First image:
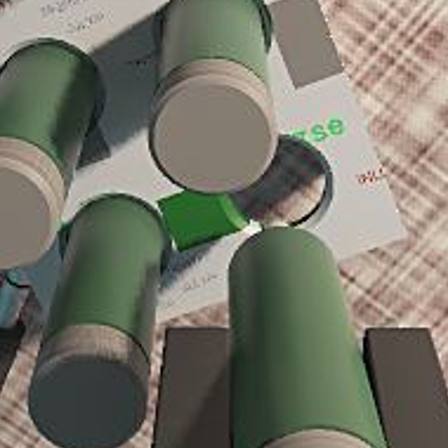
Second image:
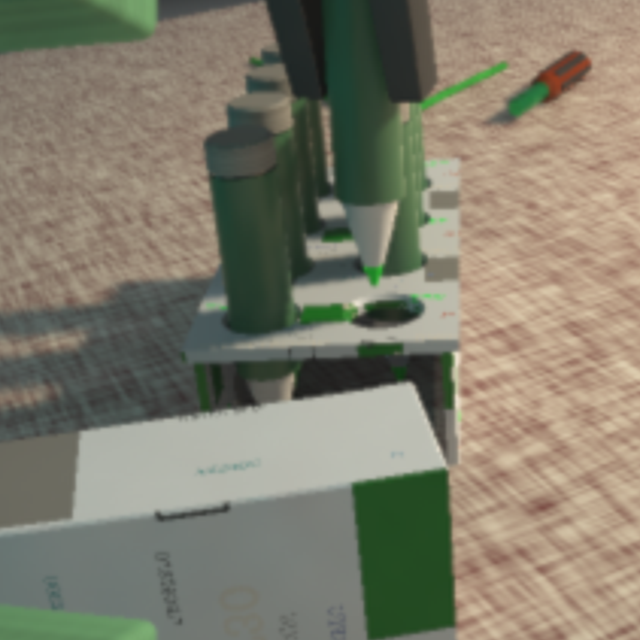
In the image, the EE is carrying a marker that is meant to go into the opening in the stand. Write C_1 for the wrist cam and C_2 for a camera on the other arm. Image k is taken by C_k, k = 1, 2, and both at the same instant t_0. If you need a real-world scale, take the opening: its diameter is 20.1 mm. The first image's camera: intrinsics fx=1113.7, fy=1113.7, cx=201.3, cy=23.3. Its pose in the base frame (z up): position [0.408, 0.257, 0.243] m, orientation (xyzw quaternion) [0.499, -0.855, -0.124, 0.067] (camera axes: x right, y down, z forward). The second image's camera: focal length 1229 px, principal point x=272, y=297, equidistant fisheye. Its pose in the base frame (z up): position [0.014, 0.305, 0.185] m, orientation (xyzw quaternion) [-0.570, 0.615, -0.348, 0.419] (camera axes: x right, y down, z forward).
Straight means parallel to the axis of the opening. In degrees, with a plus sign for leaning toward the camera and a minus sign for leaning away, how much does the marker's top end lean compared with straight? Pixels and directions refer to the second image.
-4°
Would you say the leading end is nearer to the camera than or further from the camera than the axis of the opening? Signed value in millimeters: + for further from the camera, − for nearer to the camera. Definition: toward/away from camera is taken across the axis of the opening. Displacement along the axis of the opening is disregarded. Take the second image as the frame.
-2
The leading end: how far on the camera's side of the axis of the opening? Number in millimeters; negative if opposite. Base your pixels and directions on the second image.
+2
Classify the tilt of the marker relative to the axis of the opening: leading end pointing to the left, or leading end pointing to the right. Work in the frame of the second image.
left
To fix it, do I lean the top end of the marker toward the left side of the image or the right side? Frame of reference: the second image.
Left side
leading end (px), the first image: x=274, y=221
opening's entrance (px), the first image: x=276, y=187
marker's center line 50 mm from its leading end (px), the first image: x=293, y=350
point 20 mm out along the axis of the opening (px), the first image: x=282, y=234
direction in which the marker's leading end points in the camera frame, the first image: [0.01, -0.20, 0.98]
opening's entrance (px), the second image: x=384, y=310
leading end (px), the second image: x=374, y=285
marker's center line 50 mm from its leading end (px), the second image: x=364, y=104
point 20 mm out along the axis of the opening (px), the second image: x=378, y=243
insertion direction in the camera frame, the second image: [0.12, 0.91, 0.41]
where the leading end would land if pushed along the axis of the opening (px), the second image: x=377, y=314
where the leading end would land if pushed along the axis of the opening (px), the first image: x=271, y=201
